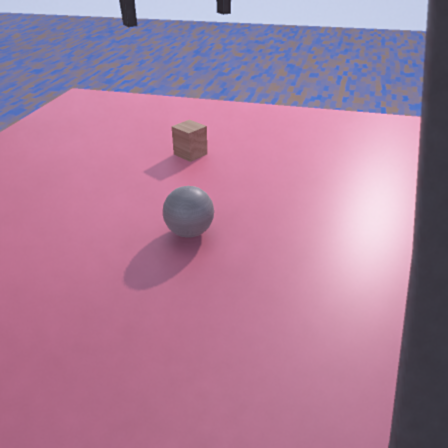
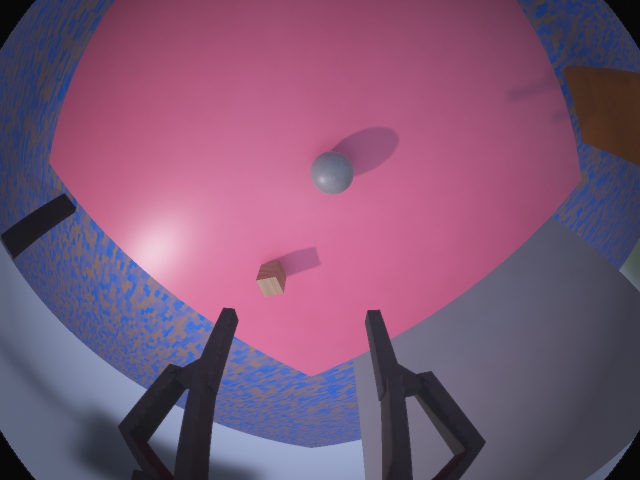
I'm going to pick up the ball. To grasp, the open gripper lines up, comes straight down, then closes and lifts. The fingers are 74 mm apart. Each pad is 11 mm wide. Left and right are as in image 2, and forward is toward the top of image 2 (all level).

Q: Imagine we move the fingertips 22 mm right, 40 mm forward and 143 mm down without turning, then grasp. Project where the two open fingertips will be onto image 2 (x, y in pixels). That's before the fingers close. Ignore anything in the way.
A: (292, 178) and (365, 179)

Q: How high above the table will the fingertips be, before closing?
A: 26 mm

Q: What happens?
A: It's held firmly, and lifts cleanly.

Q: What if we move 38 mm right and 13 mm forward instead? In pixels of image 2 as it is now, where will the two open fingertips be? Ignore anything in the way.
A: (299, 301) and (432, 296)

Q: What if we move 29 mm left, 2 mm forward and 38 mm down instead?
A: (213, 271) and (315, 273)
